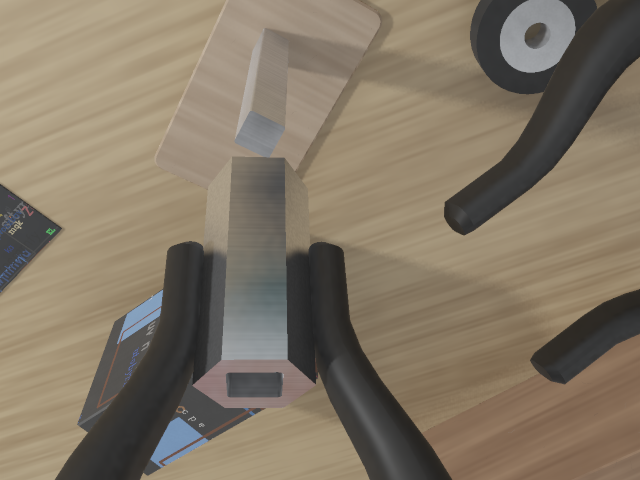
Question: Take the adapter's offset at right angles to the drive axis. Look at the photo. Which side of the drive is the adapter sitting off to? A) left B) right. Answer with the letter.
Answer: B

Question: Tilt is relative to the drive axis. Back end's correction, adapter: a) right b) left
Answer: b

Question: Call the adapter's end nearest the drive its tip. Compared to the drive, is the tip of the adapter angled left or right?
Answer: Left.

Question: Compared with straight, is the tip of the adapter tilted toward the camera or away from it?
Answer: The tip is tilted 19.4° toward the camera.

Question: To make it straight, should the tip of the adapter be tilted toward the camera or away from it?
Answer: The tip should be tilted 19.4° away from the camera.

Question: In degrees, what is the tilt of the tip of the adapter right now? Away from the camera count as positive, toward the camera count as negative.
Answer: -19.4°

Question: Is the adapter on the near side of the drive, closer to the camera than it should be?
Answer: No

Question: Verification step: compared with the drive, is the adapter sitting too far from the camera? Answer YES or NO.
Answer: YES

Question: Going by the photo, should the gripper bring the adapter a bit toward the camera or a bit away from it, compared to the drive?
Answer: A bit toward the camera, 3.3 mm.

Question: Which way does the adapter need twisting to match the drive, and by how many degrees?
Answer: Clockwise, 25.1°

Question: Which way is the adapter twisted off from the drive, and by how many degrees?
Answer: Counterclockwise, 25.1°

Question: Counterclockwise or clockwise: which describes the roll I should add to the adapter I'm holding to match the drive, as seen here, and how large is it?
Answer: Clockwise, 25.1°.
